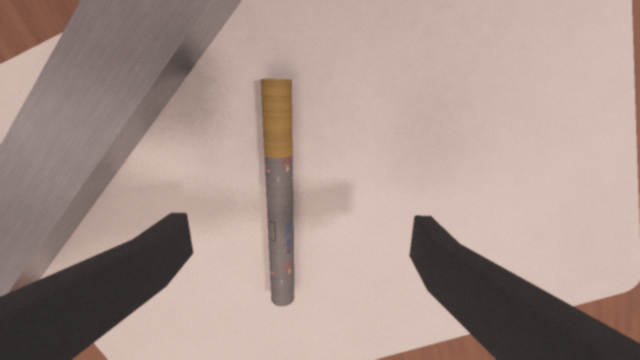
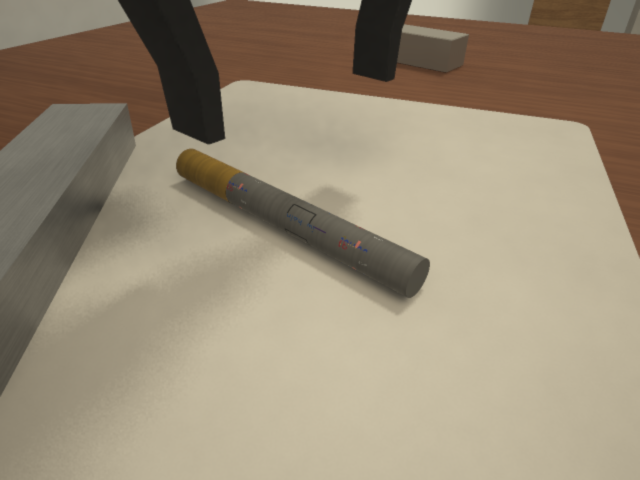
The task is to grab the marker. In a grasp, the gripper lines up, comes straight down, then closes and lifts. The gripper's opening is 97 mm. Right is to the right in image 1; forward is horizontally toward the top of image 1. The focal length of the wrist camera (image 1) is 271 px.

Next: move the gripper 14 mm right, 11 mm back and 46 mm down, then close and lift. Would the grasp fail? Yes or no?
No
